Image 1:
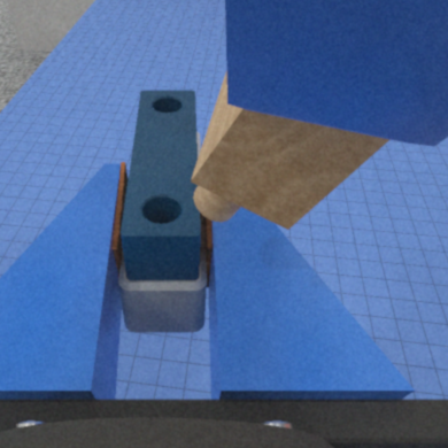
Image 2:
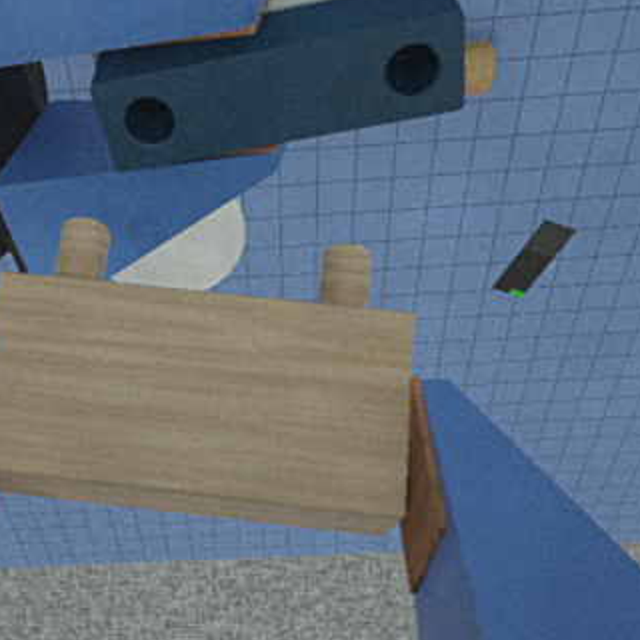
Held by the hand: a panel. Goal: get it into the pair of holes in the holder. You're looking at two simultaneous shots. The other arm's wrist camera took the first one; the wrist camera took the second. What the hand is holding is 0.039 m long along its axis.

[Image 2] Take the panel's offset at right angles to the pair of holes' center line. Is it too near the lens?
No

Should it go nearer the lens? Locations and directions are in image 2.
Yes

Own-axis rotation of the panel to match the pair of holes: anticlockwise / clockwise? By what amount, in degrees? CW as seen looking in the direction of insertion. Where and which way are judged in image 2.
Anticlockwise, 12°

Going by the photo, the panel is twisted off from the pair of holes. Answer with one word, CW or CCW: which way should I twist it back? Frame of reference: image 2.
CCW

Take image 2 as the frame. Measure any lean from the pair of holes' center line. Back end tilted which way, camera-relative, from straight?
Away from the camera.

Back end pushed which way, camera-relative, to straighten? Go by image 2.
Toward the camera.

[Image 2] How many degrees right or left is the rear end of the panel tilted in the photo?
7° left.

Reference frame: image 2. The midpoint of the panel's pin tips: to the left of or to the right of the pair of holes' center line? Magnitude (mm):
Left, 9 mm
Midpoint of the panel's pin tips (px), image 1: (232, 128)
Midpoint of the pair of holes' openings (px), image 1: (165, 149)
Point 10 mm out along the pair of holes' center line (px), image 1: (163, 109)
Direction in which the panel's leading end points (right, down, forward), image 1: [-0.39, 0.58, 0.72]
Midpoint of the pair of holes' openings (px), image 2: (277, 97)
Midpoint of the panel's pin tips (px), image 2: (216, 240)
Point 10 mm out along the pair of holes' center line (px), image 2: (280, 132)
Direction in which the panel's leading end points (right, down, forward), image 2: [0.12, -0.94, 0.31]
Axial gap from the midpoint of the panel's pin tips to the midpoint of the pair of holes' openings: 13 mm
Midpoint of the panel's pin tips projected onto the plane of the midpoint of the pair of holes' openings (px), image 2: (217, 190)
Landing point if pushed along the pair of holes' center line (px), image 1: (228, 183)
